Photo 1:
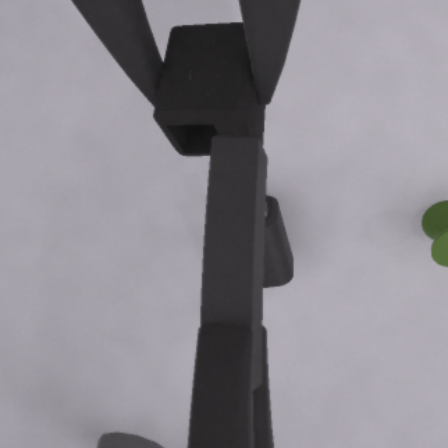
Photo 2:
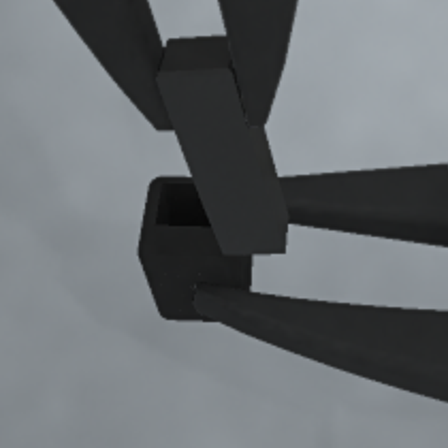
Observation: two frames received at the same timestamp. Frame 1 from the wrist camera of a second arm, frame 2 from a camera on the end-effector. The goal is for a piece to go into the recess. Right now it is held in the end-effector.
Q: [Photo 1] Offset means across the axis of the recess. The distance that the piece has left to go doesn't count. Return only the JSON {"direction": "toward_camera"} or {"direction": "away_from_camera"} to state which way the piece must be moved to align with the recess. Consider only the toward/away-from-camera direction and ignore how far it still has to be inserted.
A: {"direction": "away_from_camera"}
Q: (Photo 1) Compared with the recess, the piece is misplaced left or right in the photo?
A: Right
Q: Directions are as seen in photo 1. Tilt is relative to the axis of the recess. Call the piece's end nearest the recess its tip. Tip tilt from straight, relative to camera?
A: 8° toward the camera.
